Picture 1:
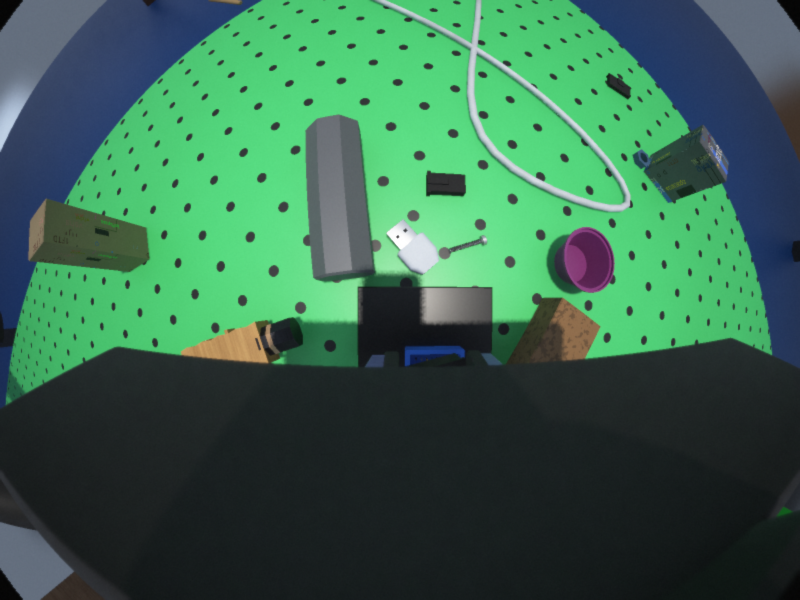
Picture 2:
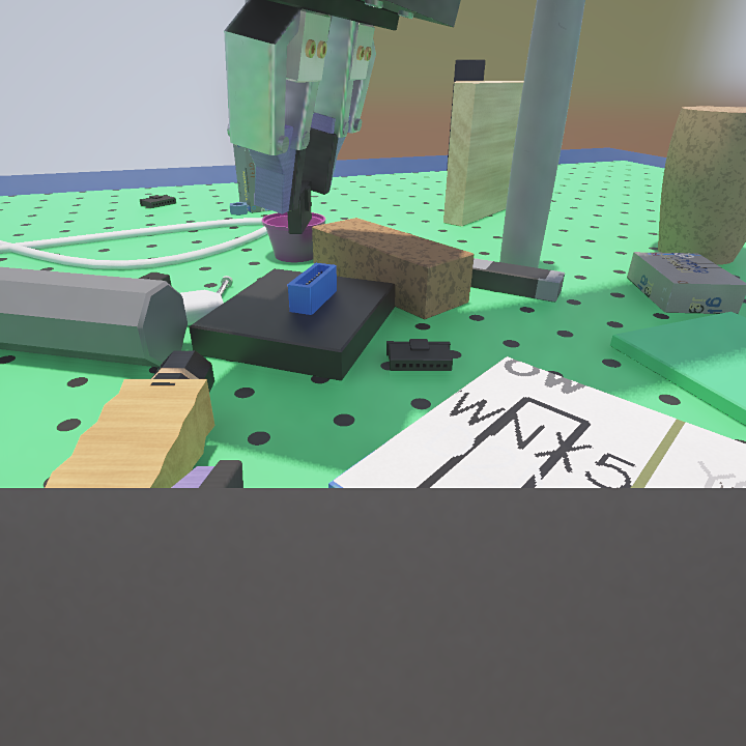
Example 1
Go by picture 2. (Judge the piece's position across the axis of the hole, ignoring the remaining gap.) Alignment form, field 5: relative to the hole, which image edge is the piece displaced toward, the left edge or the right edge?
Left edge

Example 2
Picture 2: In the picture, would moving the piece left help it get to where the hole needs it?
No

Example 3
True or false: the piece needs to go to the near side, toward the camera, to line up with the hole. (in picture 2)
False
